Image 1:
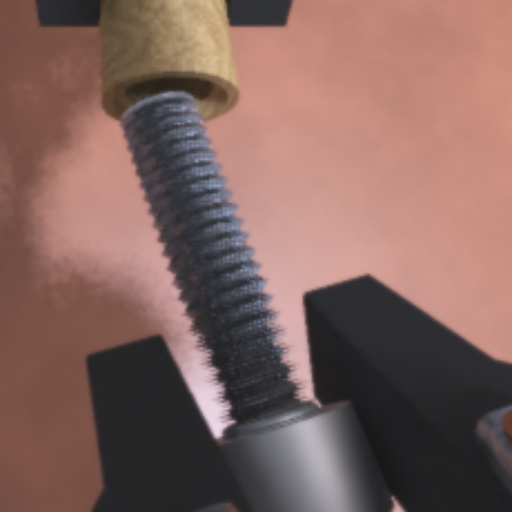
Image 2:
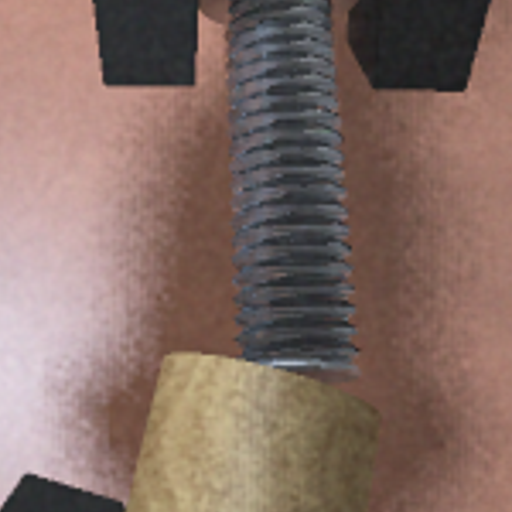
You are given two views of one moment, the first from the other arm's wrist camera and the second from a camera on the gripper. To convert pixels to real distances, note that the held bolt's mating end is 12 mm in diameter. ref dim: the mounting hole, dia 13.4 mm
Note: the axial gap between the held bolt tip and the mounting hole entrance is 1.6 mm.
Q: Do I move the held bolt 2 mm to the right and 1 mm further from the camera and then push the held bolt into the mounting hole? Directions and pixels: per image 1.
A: No. Tilt the held bolt's tail end 14° to the left, pivoting on its leading end. Then make that move, and push it straight in.
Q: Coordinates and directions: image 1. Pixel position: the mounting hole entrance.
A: [169, 102]
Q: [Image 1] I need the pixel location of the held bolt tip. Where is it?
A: [156, 109]
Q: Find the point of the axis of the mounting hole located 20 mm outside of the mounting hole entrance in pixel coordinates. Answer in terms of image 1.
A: [182, 238]
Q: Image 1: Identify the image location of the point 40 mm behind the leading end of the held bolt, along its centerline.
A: [268, 415]
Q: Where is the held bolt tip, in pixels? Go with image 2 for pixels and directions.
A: [298, 377]
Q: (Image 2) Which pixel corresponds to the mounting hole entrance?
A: [269, 389]
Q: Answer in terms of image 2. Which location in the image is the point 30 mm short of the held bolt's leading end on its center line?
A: [282, 84]
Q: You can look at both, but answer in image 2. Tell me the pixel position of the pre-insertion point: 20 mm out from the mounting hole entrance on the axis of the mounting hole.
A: [308, 194]
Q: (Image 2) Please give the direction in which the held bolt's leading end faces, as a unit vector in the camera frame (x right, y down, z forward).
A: [-0.03, 0.91, -0.42]
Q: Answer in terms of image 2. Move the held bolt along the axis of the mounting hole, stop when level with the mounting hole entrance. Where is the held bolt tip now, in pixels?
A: [294, 395]
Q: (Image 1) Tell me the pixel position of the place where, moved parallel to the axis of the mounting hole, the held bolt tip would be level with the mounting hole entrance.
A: [155, 99]
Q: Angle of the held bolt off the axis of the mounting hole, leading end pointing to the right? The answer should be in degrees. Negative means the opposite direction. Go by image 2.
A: 14
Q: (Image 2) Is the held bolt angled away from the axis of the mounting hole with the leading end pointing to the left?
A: No
